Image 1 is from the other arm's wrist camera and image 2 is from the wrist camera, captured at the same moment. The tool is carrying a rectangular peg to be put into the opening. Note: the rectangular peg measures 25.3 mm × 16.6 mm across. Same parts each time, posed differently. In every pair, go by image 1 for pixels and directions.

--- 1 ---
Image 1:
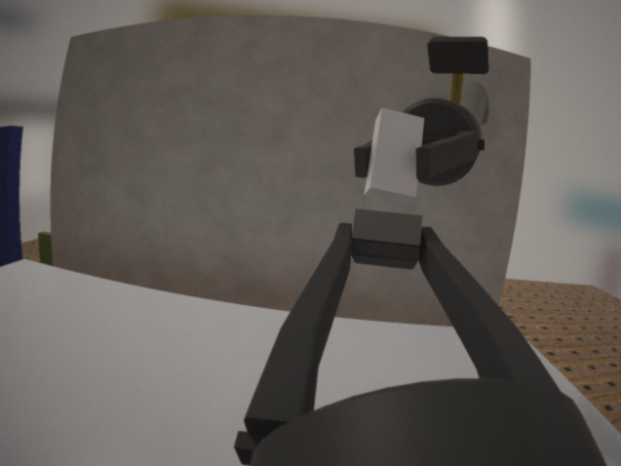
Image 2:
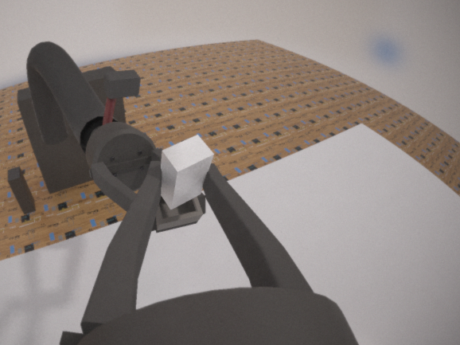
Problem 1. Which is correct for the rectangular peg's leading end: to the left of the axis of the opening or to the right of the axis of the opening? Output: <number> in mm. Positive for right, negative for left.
-1
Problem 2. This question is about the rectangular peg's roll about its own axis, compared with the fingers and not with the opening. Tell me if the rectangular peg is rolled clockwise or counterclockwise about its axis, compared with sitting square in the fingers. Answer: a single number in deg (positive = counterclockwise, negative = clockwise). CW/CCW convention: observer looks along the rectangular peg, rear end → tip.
31
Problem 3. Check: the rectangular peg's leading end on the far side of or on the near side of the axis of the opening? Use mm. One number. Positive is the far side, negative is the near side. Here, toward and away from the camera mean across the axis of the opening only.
-3
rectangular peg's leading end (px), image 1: [389, 195]

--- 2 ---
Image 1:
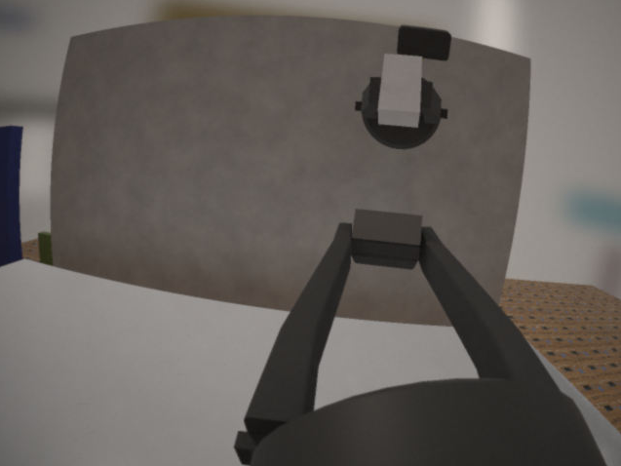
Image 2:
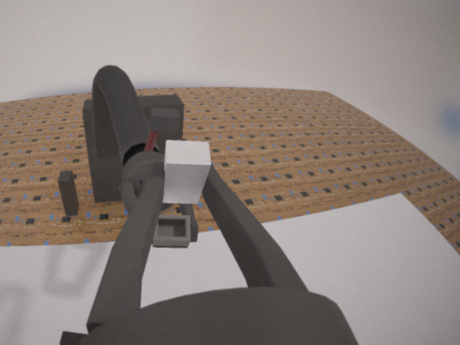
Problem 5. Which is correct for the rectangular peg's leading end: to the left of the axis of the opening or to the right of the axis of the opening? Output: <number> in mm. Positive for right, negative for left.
0
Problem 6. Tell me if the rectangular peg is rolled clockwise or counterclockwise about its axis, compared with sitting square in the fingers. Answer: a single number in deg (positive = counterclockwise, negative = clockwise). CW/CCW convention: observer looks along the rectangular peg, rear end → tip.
0
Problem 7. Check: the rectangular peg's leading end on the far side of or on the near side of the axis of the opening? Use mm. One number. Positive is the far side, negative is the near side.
0
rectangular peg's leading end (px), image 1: [398, 118]

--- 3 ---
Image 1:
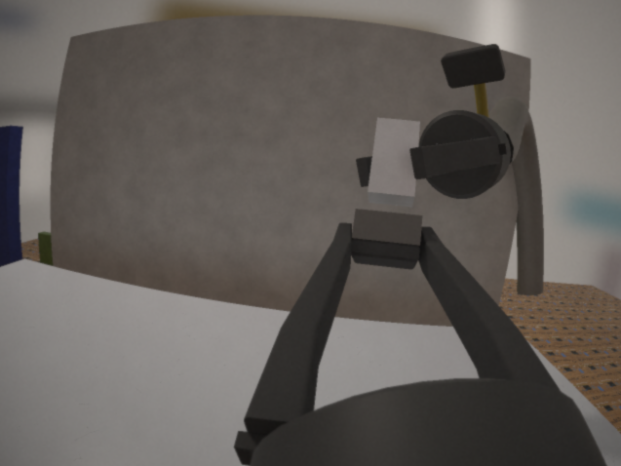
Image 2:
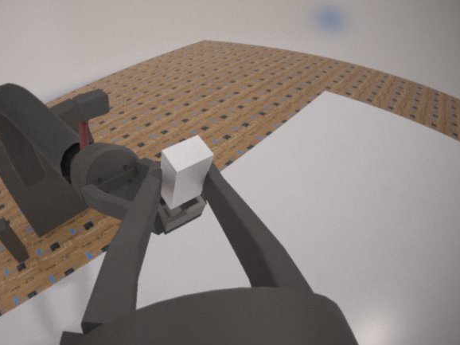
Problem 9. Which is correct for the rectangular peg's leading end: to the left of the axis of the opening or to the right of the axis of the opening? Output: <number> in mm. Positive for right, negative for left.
0
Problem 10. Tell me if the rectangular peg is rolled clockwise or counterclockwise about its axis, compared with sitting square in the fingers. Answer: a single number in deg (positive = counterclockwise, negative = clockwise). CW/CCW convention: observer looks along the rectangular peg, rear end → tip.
30
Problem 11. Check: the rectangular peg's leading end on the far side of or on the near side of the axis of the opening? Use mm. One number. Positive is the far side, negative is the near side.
0
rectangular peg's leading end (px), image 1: [390, 199]

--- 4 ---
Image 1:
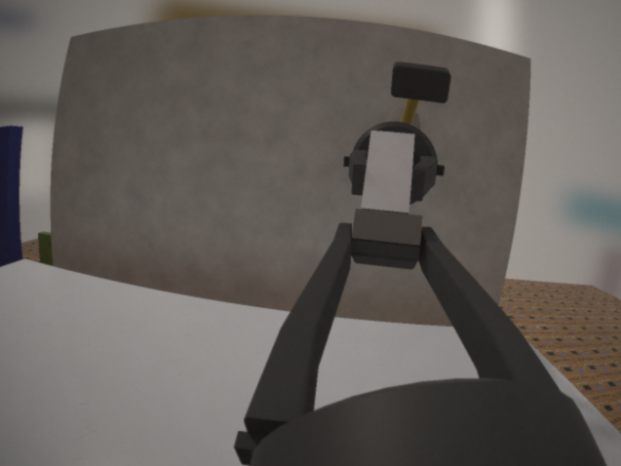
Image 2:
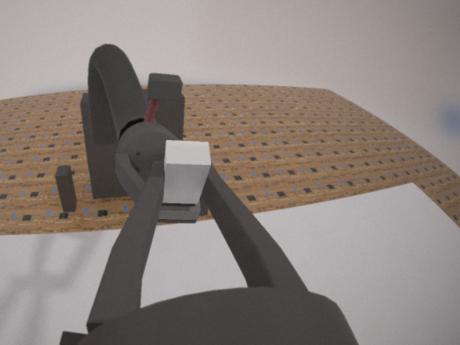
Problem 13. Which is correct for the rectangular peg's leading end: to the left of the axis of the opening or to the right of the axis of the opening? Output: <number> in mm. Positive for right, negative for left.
-2
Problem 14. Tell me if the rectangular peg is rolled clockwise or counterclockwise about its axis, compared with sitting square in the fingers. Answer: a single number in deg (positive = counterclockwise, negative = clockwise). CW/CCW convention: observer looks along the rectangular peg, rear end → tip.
0
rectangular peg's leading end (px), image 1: [384, 215]

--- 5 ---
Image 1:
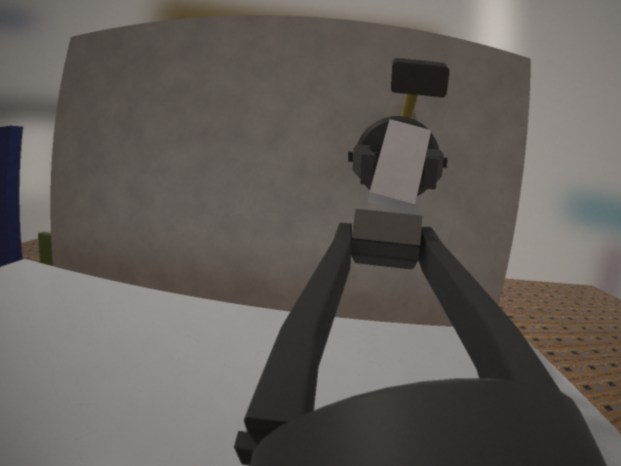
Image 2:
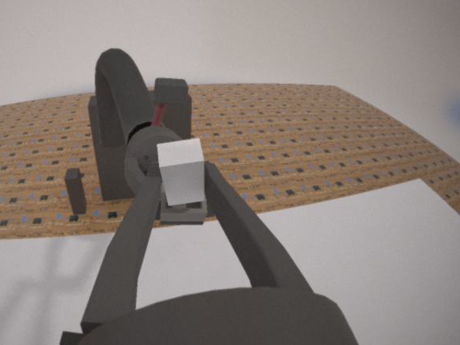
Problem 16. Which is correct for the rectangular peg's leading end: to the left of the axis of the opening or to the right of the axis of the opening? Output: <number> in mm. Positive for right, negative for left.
0
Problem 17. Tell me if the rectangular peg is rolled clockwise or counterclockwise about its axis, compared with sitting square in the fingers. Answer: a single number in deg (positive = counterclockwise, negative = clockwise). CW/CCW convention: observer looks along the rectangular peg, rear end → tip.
5
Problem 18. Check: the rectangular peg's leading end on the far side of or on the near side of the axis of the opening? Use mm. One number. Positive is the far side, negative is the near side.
2
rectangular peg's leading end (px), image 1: [390, 202]

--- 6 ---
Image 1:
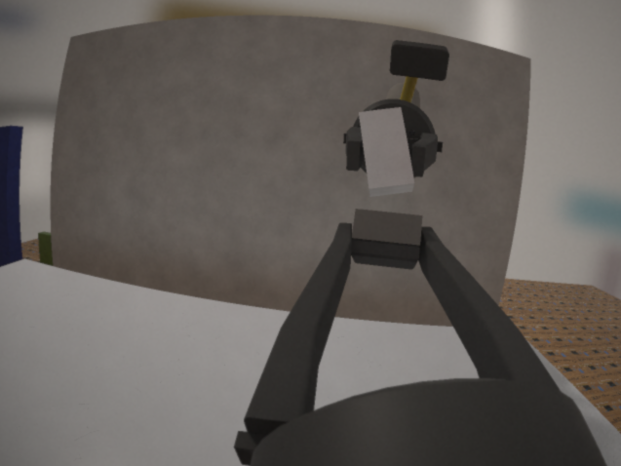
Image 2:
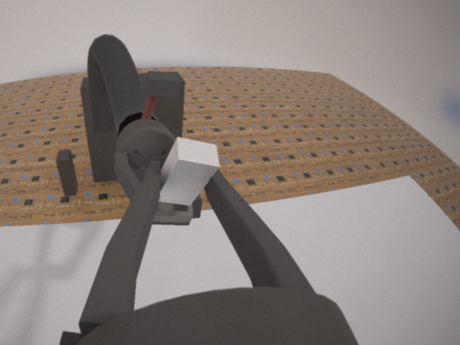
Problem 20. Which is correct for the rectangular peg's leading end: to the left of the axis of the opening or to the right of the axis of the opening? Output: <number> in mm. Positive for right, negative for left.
0
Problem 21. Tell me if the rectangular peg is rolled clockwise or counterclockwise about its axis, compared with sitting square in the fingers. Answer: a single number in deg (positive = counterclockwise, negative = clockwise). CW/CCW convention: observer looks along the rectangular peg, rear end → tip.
1
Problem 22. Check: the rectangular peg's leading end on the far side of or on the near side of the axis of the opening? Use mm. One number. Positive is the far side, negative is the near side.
3
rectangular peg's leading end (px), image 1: [391, 190]
